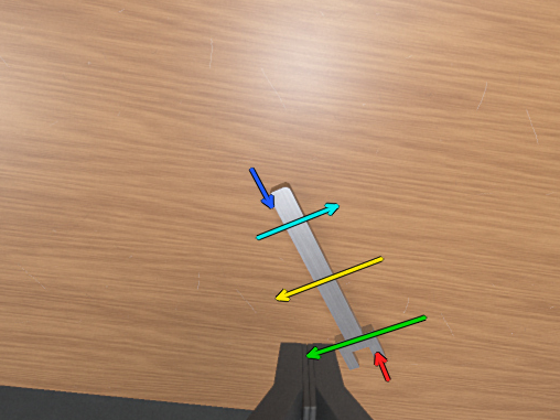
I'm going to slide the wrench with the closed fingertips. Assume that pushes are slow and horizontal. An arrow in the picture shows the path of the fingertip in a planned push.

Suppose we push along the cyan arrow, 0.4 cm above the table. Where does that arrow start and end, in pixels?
From (258, 237) to (336, 206)

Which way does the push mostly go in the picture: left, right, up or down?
right

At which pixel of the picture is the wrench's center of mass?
(332, 292)

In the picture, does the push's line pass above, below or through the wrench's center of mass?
Above it

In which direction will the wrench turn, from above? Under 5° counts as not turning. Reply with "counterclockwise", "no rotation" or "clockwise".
clockwise
